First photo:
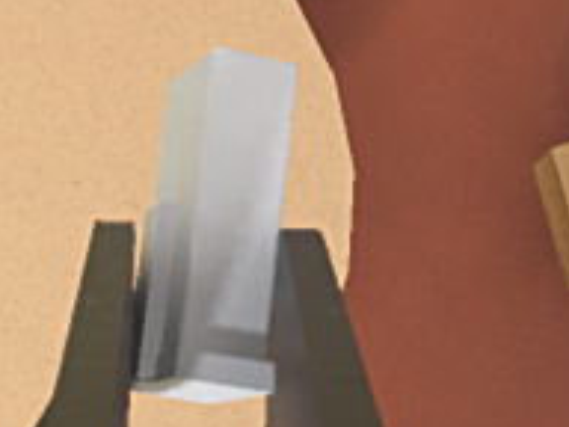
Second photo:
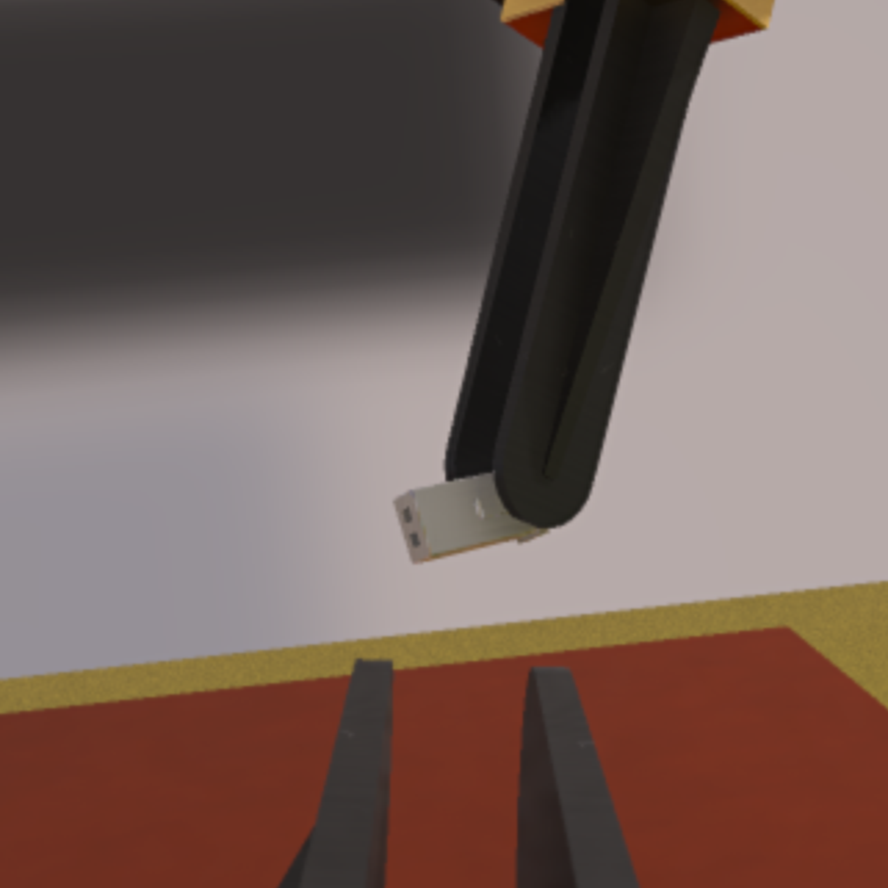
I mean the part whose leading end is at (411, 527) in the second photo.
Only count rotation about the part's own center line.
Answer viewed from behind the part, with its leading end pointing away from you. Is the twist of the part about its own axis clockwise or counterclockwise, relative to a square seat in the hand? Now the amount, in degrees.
Clockwise, 18°
